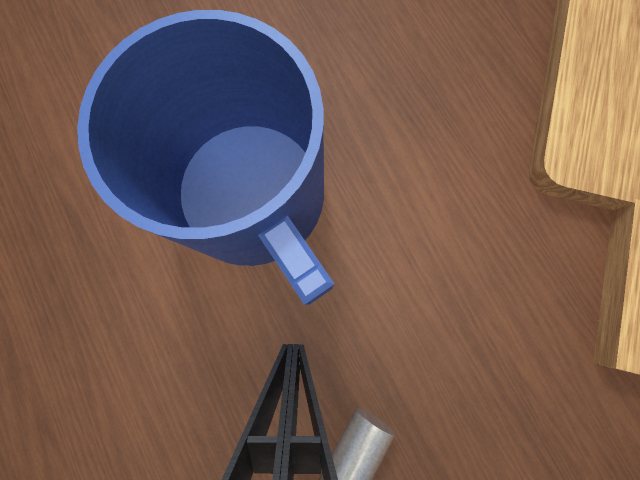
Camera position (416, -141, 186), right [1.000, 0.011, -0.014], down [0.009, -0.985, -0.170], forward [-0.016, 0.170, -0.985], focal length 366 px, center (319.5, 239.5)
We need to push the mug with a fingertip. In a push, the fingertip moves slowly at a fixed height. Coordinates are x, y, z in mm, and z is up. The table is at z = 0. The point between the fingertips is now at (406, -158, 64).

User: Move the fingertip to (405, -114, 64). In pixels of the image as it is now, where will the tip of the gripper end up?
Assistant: (294, 223)

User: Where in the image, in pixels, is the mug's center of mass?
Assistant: (242, 180)

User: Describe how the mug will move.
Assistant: It slides, and turns counterclockwise by about 15° (seen from above).

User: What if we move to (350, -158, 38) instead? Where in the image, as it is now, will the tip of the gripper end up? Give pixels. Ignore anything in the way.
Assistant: (157, 345)

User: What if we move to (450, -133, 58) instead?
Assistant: (424, 280)

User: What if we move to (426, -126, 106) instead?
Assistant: (370, 233)

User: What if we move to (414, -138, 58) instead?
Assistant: (320, 294)

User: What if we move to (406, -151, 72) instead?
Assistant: (292, 337)

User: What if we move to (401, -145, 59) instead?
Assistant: (280, 314)

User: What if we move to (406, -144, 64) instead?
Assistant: (295, 311)
